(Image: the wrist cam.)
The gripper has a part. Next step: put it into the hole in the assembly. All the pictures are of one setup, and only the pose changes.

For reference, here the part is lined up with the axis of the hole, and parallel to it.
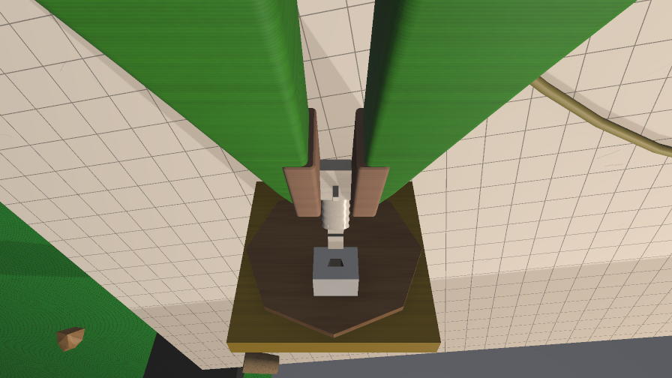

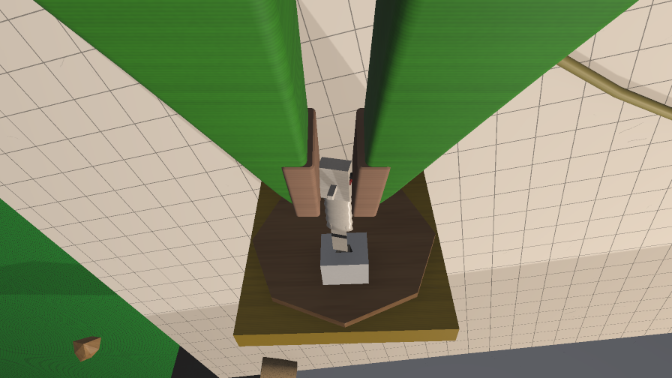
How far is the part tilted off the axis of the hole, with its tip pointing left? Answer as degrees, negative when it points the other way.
0
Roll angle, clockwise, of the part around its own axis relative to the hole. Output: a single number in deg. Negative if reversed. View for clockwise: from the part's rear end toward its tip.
15
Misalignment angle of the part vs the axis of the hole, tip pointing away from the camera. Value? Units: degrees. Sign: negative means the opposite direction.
0

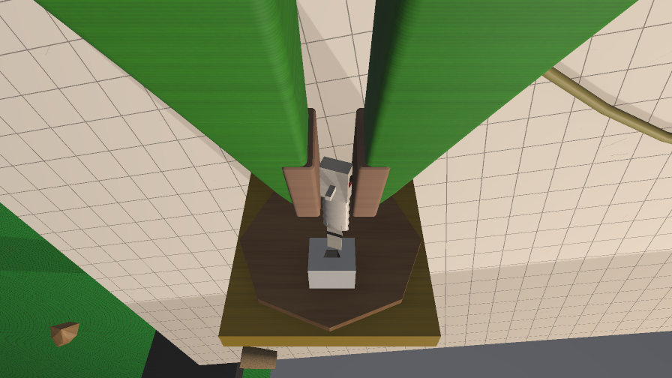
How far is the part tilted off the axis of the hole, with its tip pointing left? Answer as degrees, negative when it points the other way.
0
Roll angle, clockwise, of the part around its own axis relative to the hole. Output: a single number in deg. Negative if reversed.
20
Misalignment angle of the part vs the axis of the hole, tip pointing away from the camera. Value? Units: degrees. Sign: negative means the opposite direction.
0

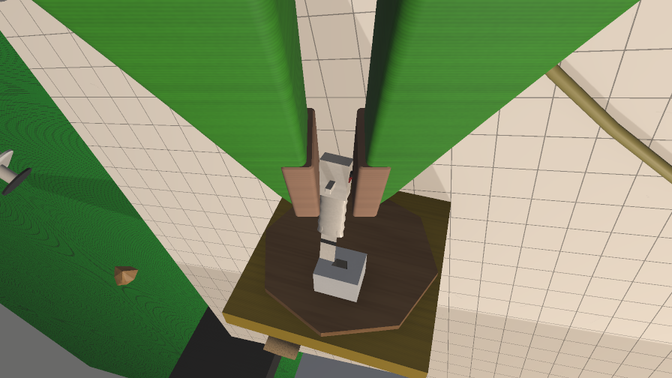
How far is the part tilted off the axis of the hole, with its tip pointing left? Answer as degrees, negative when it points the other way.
4
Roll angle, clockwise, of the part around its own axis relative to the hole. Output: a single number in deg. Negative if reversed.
2
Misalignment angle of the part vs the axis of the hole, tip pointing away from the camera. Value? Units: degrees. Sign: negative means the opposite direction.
-11

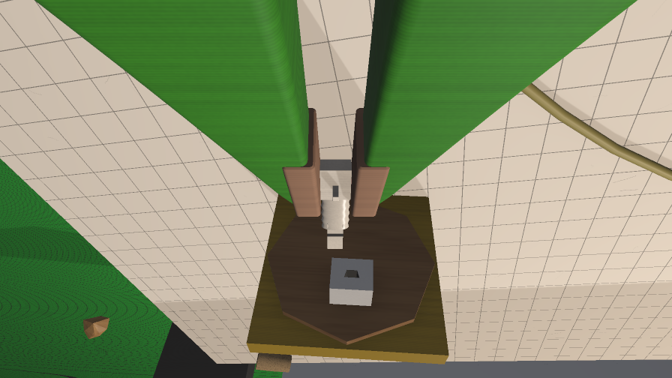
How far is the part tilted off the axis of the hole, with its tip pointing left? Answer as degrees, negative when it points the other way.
0
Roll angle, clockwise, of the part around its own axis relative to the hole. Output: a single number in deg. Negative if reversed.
-3
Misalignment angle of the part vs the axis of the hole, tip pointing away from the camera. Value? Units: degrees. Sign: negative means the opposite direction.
0

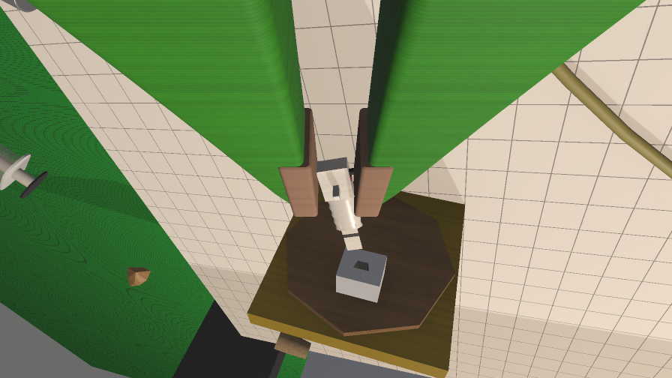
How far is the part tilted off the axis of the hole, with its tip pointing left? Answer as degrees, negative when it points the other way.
-12
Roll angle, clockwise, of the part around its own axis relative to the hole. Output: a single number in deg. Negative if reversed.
-17
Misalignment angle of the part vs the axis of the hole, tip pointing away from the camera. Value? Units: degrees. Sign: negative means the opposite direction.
0

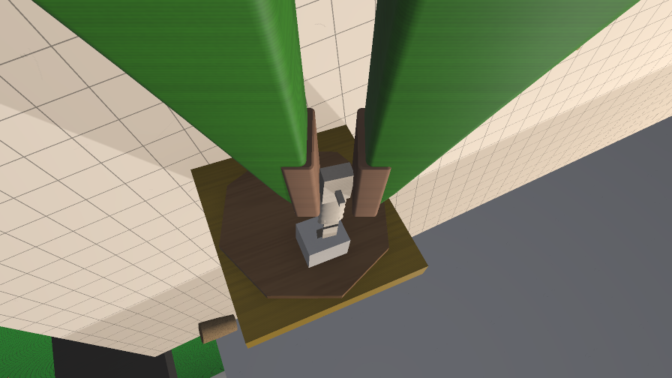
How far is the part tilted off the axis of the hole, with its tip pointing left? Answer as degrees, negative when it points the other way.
0
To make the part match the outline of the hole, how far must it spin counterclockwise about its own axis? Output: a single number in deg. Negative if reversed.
7
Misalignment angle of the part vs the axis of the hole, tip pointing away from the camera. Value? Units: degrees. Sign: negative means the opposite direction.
0

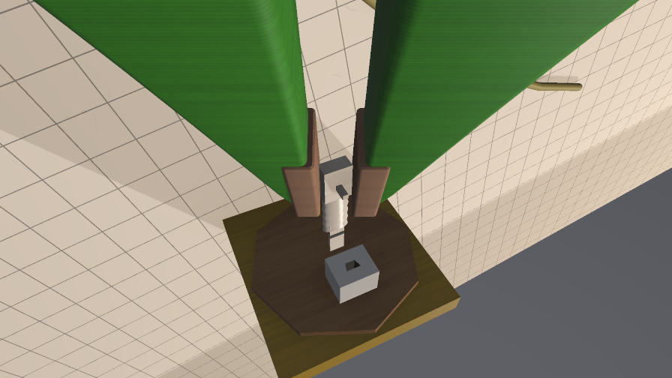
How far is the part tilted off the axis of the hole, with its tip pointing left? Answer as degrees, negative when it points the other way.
0
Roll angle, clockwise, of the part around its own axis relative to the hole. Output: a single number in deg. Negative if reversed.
-1
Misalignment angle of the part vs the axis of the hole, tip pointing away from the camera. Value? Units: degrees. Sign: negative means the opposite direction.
0
